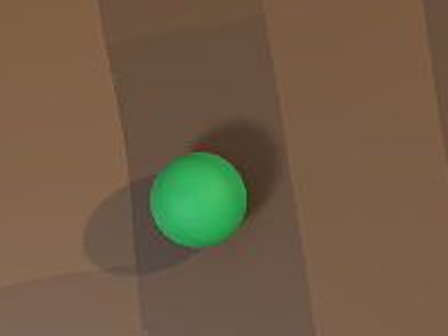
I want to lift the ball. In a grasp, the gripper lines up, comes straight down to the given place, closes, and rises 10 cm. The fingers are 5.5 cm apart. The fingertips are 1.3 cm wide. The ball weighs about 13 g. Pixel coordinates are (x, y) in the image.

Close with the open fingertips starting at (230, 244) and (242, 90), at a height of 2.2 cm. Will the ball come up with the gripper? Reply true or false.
false
